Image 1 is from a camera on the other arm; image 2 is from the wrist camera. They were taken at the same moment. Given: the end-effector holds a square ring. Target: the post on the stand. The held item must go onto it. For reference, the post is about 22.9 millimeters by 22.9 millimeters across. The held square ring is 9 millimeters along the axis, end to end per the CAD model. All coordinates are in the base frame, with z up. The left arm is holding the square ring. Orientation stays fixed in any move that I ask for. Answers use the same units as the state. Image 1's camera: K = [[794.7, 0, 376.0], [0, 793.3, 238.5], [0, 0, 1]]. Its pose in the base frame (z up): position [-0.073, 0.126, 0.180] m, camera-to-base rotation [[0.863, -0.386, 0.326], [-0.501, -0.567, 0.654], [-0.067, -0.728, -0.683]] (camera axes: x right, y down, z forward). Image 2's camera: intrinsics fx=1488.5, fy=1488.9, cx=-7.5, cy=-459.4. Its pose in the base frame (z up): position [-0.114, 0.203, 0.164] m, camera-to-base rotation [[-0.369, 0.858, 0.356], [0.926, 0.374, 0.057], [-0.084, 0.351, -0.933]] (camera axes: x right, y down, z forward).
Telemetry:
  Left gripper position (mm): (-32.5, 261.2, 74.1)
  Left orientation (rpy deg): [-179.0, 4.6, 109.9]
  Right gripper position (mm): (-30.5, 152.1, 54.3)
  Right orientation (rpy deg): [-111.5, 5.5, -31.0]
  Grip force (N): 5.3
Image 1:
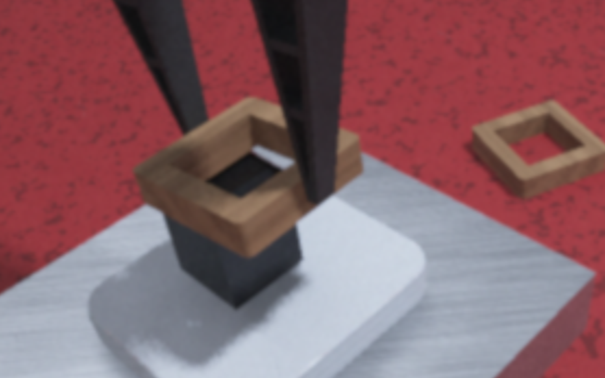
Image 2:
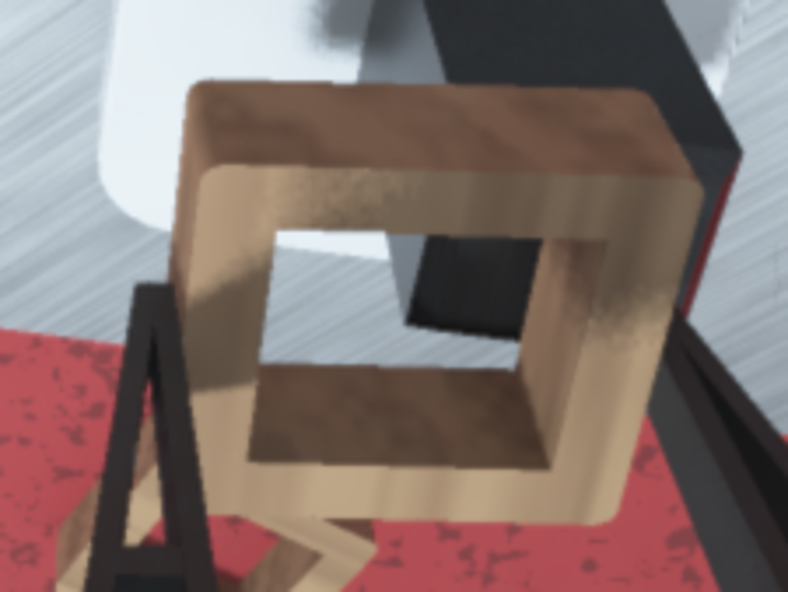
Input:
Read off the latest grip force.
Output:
5.3 N
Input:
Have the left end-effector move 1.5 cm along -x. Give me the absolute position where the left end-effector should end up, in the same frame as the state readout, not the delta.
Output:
(-47.5, 261.2, 74.1)
